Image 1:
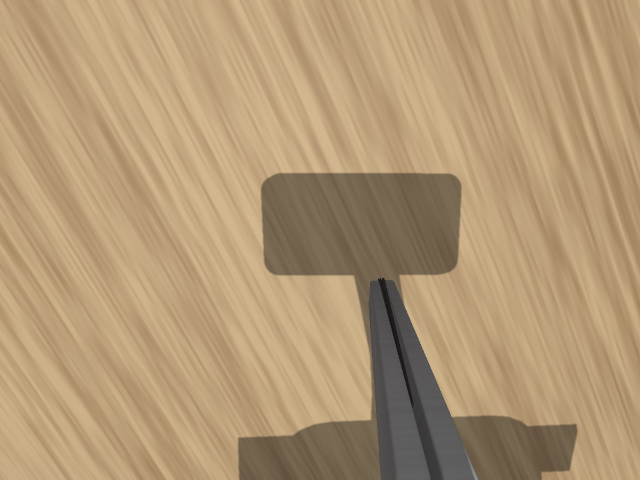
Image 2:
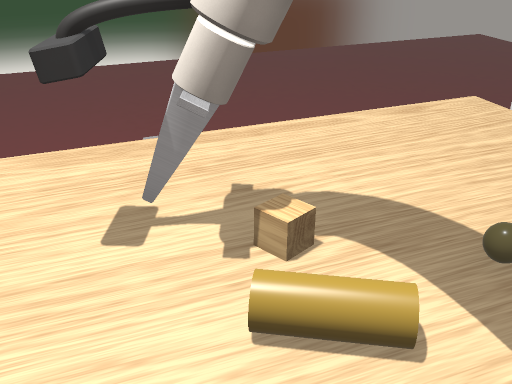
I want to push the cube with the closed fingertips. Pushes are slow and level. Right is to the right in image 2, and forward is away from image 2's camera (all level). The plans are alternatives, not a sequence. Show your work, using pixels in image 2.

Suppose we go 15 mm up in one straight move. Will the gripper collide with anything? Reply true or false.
Path of the gripper's tip: (147, 199) to (146, 182)
Height above the table: 22 mm to 37 mm
Nothing is in the way.
Answer: false

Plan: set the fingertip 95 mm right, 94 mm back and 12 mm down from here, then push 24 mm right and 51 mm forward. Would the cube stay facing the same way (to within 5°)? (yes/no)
Center of mass: (284, 226)
Path: (266, 281) to (296, 241)
Looking along the push, its line passes 12 mm right of the center of mass.
Pushing on the right turns it counterclockwise.
Answer: no

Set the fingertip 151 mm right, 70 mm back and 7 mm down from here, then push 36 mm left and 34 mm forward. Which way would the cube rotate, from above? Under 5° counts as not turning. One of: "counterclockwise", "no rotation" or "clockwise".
Center of mass: (284, 226)
Path: (345, 256) to (291, 231)
The line of the push goes through the center of mass.
That leaves almost no lever to turn it.
Answer: no rotation
